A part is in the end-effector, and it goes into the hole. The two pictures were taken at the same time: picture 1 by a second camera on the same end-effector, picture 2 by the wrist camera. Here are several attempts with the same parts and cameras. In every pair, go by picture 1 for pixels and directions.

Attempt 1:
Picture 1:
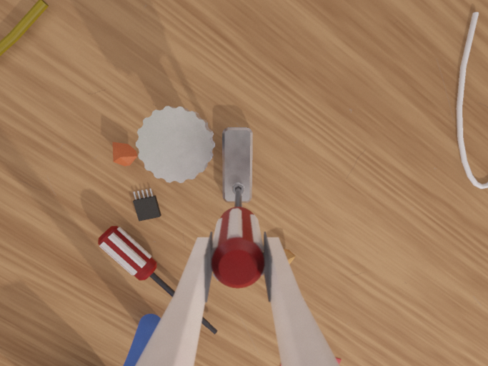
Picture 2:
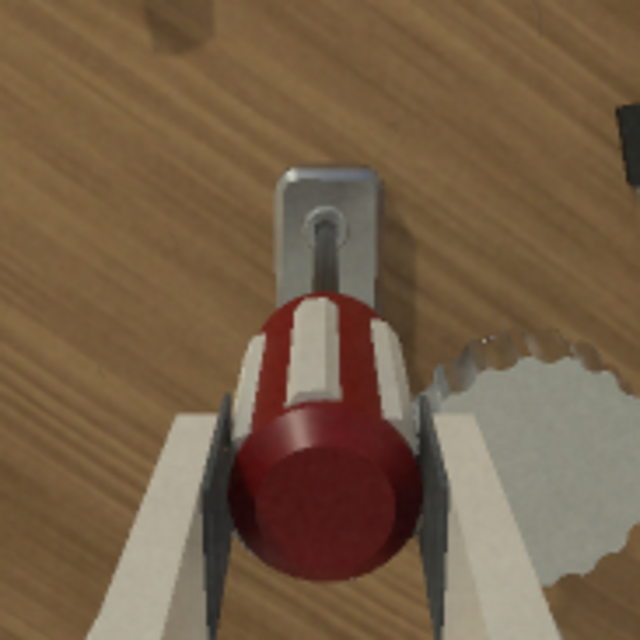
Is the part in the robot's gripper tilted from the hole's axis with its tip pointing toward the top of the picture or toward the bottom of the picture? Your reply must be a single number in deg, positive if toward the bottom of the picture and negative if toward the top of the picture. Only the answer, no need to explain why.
0.0
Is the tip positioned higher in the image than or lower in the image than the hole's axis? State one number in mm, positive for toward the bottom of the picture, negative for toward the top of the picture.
0.0

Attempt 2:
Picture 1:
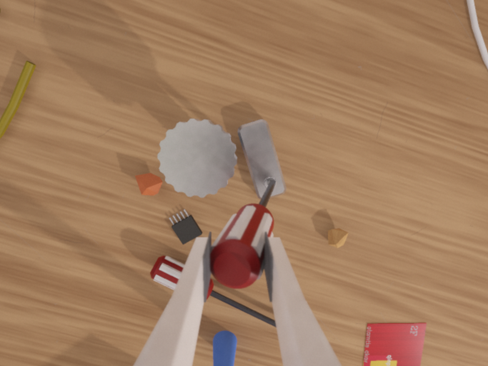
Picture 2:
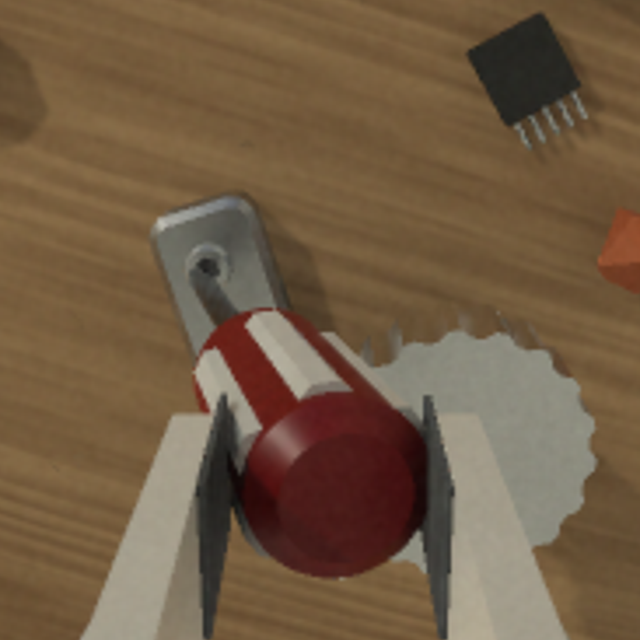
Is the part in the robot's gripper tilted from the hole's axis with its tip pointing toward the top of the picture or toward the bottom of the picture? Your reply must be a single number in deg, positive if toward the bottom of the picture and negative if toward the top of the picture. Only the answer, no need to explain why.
-3.6
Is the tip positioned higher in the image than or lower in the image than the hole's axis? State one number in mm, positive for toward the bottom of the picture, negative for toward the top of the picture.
-1.0

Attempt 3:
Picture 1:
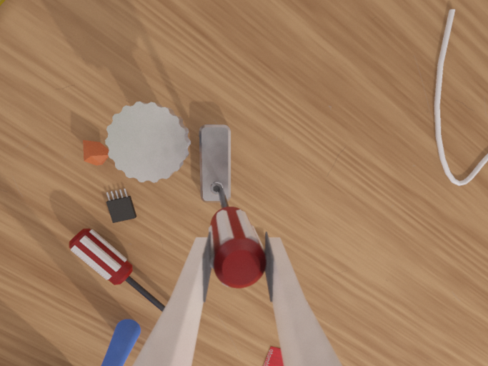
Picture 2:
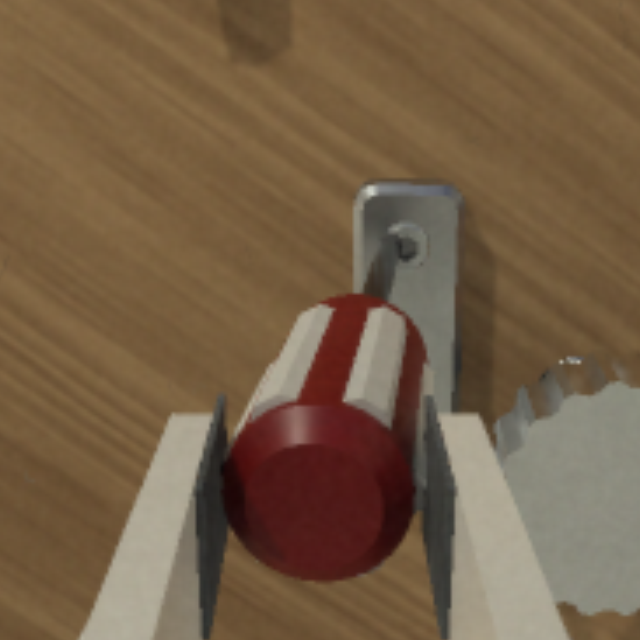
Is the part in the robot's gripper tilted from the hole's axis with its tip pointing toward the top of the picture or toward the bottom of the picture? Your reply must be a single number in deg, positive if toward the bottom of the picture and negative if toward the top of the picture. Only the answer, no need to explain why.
-0.3
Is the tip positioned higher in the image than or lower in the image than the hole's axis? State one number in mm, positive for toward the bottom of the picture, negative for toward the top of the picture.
1.3
